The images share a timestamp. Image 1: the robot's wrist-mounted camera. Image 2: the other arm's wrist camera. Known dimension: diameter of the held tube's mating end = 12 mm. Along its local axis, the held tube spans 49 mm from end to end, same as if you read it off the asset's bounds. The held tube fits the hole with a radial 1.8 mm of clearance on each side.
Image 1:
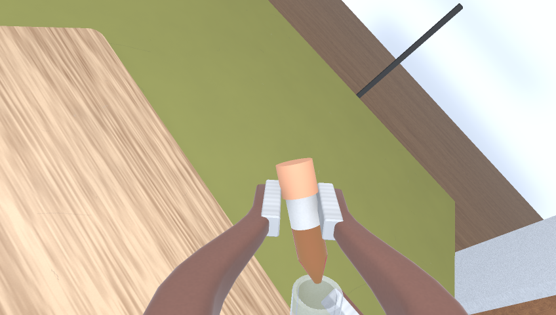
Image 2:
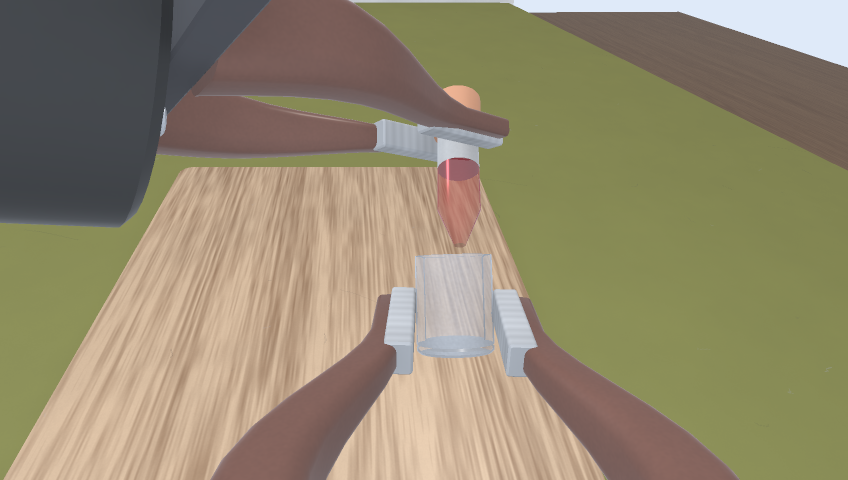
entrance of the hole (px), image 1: (317,292)
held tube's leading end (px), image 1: (317,281)
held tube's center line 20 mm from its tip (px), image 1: (308,234)
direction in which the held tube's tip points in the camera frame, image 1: [0.20, 0.97, 0.10]
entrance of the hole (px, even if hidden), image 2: (452,255)
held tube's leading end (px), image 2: (459,245)
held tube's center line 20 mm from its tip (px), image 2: (458,181)
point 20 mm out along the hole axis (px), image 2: (450,180)
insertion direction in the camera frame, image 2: [0.02, 1.00, -0.07]
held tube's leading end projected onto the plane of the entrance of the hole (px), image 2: (460,255)
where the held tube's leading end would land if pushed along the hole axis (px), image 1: (317,287)

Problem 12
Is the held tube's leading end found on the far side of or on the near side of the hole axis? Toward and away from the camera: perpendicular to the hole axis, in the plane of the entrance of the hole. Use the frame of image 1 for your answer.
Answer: far side

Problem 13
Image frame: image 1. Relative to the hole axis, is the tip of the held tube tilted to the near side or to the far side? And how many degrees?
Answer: 13° to the near side

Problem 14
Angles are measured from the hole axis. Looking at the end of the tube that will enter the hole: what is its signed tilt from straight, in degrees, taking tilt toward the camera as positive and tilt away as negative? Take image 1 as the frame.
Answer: 13°

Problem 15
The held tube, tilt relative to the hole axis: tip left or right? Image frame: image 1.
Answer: right
